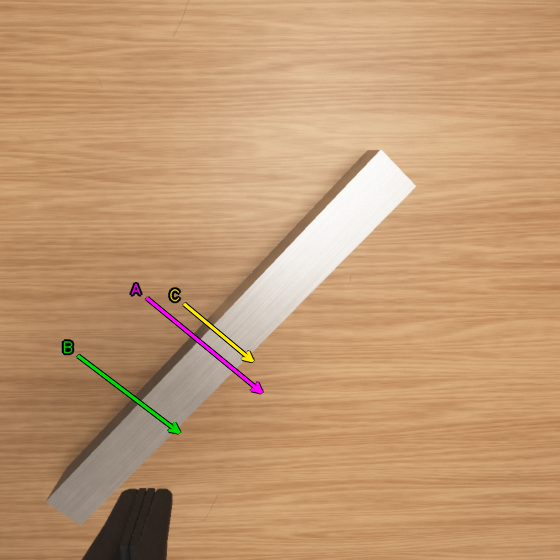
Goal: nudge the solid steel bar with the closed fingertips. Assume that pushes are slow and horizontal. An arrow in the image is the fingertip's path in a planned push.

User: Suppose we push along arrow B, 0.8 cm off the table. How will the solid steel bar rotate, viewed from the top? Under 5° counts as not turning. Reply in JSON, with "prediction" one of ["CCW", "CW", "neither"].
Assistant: {"prediction": "CCW"}
